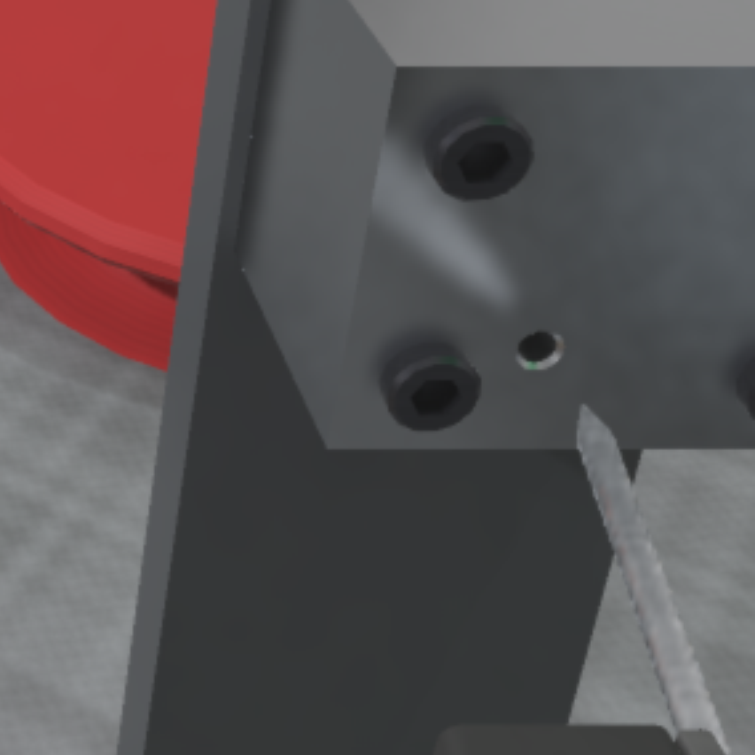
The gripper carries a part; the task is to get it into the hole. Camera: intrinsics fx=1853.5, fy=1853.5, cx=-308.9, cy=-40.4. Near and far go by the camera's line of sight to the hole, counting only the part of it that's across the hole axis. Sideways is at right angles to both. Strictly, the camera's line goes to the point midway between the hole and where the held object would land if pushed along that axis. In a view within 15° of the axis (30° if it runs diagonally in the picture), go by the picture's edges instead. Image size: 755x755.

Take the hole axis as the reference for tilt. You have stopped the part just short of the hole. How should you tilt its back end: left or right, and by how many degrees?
Right, 9°
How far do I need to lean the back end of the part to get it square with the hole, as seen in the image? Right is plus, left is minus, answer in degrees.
9°
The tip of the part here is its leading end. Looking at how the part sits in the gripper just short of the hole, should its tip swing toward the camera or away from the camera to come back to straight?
Its tip should swing 8° toward the camera.
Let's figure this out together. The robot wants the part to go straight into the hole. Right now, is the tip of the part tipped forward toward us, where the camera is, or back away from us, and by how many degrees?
Back away from us, 8 degrees.
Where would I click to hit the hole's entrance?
[539, 350]
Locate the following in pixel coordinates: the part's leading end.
[583, 406]
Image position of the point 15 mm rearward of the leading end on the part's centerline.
[645, 581]
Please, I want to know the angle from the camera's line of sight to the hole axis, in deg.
43
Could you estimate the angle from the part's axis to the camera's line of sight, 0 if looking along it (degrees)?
38
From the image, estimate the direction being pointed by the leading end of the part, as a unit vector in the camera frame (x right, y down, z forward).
[0.21, -0.41, 0.89]
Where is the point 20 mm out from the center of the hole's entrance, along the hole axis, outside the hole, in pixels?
[695, 580]
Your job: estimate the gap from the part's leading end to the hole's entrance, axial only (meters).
0.0052
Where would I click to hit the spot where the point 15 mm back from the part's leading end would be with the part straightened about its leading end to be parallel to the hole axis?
[706, 587]
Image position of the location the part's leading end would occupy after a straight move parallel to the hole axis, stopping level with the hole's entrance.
[547, 353]
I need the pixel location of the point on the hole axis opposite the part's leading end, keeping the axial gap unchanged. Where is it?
[575, 403]
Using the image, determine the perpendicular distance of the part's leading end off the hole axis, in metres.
0.0006
